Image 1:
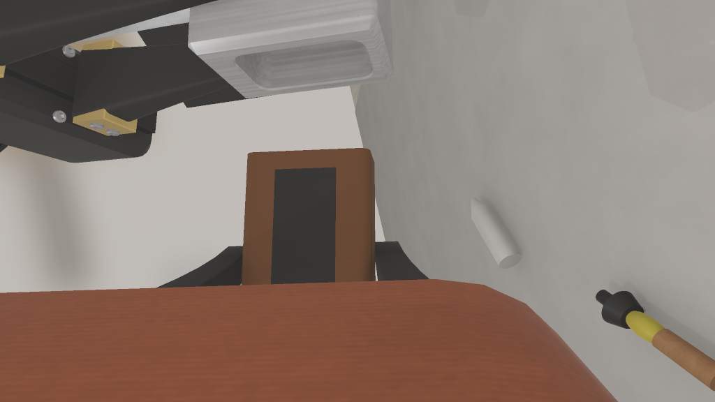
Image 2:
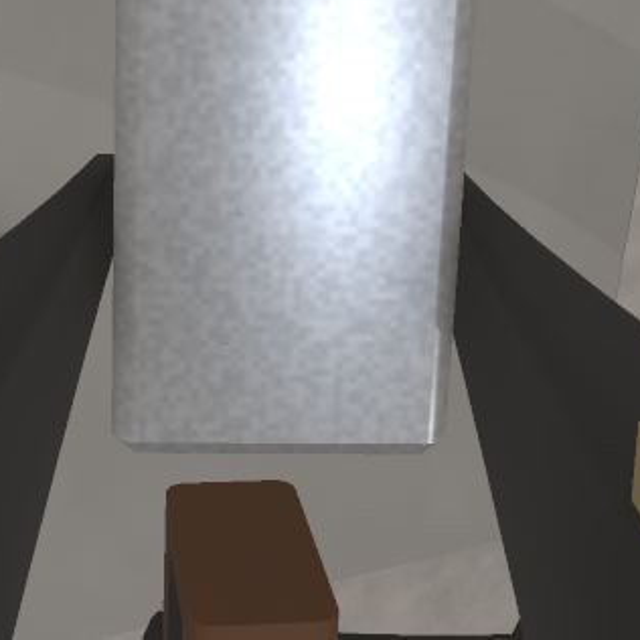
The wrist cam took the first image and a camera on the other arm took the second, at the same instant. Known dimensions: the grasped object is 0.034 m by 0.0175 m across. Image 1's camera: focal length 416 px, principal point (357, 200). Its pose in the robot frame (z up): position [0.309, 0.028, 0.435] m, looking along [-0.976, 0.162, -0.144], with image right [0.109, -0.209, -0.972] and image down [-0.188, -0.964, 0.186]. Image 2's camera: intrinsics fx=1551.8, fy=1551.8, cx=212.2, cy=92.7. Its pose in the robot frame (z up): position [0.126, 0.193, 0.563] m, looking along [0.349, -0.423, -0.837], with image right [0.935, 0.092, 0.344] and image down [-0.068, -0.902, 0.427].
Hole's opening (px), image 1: (305, 68)
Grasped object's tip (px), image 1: (313, 159)
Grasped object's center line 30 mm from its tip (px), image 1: (311, 265)
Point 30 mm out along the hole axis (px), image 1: (305, 165)
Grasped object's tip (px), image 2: (246, 546)
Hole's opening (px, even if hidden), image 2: (260, 344)
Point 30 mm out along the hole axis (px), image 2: (252, 569)
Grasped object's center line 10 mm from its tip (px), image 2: (244, 618)
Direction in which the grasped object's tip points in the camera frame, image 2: [0.03, -0.97, -0.24]
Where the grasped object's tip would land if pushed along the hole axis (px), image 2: (253, 337)
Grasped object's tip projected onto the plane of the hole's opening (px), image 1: (313, 68)
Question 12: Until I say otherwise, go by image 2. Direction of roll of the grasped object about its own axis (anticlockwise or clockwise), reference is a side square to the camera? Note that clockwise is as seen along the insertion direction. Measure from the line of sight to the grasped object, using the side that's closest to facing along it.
Clockwise
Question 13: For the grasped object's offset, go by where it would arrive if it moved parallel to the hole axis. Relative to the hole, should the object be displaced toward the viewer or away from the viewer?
Toward the viewer
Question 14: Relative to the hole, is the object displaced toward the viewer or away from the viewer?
Away from the viewer
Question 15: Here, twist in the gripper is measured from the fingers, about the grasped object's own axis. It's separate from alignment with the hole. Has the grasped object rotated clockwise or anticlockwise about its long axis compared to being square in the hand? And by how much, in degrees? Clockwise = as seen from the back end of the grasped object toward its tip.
Anticlockwise, 8 deg
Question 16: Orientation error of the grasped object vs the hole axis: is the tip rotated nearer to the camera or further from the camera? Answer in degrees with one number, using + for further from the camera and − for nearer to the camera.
1
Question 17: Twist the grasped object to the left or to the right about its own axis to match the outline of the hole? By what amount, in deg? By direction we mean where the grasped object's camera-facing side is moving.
Left, 5 deg
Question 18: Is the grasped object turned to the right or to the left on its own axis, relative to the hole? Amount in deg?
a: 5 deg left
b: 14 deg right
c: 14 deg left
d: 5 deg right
d
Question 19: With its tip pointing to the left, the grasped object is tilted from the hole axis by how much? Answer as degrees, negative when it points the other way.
0
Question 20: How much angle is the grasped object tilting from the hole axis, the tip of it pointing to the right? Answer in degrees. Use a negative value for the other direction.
0
